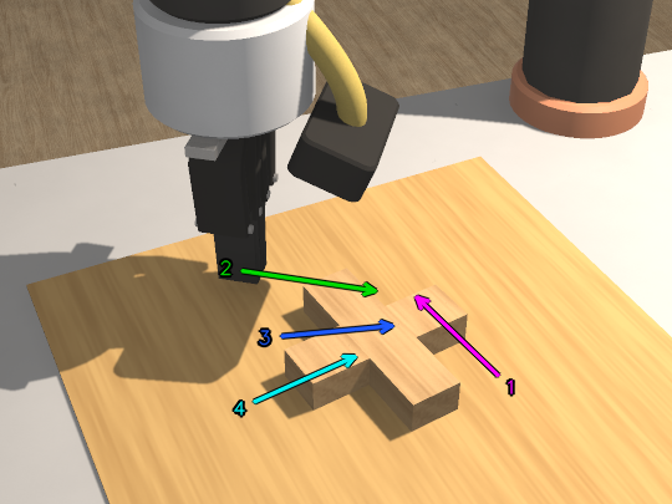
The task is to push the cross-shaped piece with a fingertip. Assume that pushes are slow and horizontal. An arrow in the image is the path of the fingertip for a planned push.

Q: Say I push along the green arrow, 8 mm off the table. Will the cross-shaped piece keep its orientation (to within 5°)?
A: No.
